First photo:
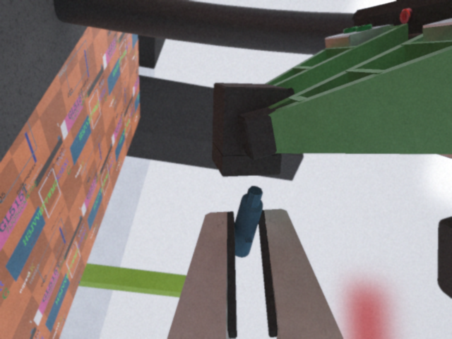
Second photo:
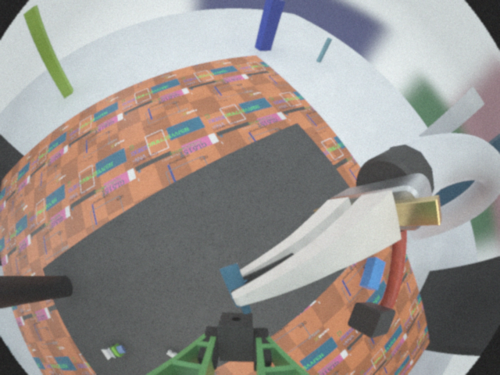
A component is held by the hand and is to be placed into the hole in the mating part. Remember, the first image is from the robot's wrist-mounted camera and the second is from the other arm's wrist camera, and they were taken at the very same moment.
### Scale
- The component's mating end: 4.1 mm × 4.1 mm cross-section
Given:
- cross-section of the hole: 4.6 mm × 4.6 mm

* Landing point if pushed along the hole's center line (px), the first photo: [256, 173]
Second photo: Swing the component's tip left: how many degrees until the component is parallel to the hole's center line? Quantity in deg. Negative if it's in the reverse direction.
21
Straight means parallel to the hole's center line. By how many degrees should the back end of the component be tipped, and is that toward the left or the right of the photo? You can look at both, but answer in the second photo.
21°, toward the right.
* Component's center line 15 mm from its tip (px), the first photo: [245, 225]
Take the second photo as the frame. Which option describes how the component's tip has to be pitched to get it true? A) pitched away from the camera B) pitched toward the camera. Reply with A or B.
A
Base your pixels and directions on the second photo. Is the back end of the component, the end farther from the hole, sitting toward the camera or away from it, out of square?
Away from it
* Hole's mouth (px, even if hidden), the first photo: [243, 167]
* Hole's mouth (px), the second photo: [236, 319]
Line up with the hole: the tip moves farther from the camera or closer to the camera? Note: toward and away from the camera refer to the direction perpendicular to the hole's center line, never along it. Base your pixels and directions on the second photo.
Farther
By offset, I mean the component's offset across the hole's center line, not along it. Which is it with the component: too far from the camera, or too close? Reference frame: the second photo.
Too close to the camera, 3 mm.
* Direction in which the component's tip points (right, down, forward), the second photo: [0.36, 0.89, -0.29]
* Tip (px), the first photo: [255, 190]
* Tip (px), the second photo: [247, 312]
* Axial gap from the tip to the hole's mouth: 5 mm
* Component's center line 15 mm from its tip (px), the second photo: [236, 286]
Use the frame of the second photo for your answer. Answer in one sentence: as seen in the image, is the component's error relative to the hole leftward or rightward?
Its error is rightward.
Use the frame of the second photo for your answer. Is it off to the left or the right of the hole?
right
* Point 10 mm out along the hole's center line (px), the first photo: [242, 198]
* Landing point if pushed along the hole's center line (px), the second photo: [247, 321]
